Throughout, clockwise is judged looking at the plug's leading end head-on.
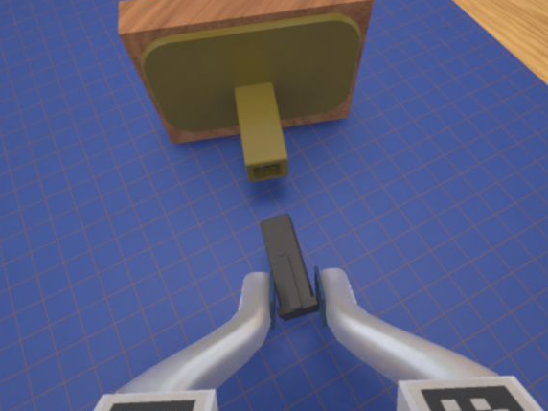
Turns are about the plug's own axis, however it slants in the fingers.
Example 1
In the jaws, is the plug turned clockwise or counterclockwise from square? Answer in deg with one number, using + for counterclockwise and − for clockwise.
-12
